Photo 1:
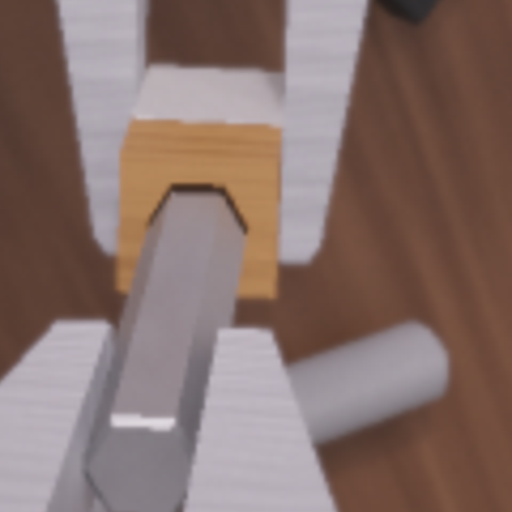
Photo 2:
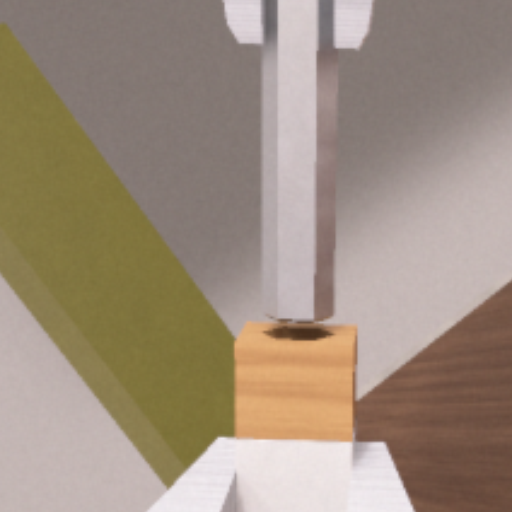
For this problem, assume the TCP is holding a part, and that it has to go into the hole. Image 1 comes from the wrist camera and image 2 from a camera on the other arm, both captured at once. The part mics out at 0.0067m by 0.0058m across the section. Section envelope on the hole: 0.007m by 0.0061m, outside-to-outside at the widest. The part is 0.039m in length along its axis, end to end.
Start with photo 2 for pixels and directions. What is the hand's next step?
It's lined up and straight, so slide it straight in.
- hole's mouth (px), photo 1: (197, 227)
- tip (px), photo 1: (196, 233)
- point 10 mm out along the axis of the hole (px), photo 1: (186, 276)
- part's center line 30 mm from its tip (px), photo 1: (157, 403)
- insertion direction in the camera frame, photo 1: [-0.05, -0.39, 0.92]
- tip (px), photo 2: (298, 317)
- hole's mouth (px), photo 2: (298, 333)
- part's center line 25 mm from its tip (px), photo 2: (300, 35)
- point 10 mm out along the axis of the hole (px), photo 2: (298, 225)
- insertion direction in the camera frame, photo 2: [-0.04, 0.95, 0.29]
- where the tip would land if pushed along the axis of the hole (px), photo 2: (298, 333)
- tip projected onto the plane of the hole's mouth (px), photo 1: (198, 226)
